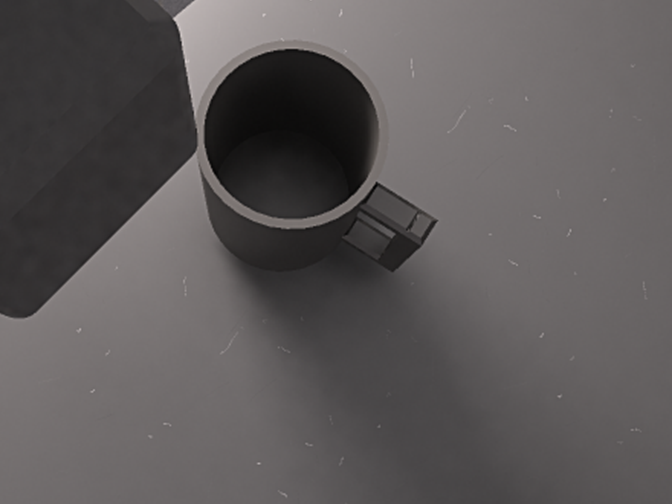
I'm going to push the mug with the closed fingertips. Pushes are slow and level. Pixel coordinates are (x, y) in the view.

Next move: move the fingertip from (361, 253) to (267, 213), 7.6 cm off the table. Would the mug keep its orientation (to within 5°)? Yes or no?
No
